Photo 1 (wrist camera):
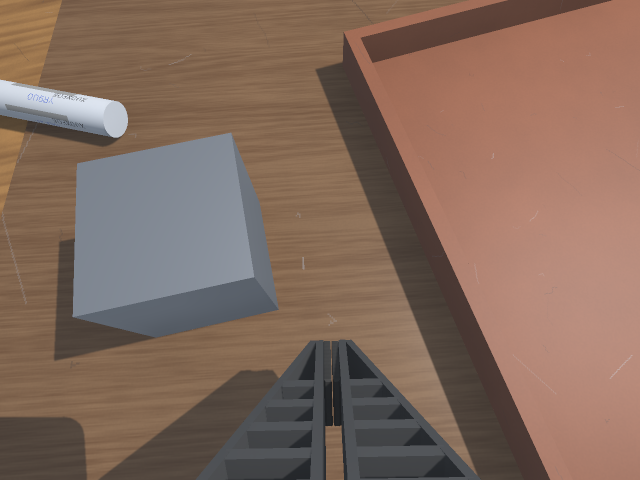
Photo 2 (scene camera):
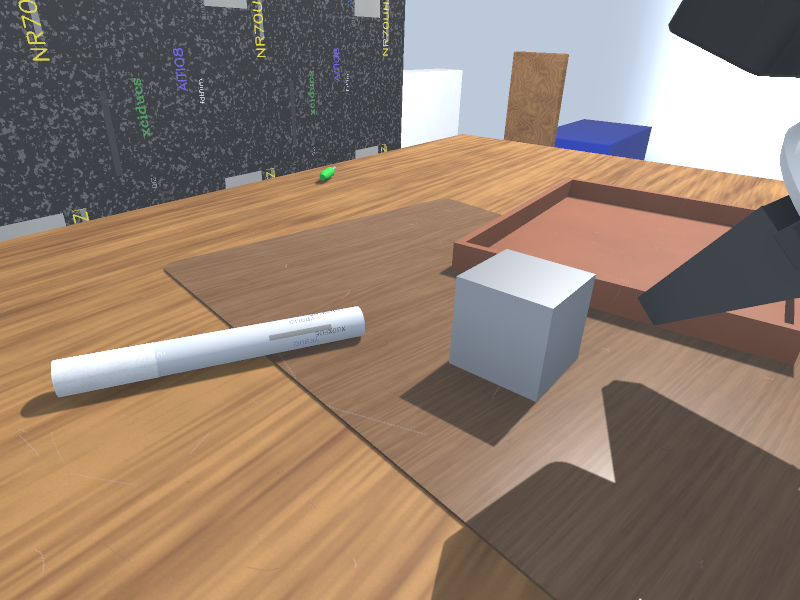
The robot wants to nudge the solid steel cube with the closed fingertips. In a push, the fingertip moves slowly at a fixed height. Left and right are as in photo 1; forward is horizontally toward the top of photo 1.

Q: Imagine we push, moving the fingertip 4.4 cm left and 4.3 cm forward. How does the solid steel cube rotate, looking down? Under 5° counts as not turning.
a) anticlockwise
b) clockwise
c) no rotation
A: a

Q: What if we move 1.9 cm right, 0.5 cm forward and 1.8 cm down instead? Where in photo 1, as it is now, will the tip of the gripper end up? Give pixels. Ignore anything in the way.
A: (389, 347)

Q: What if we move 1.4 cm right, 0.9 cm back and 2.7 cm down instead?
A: (372, 395)
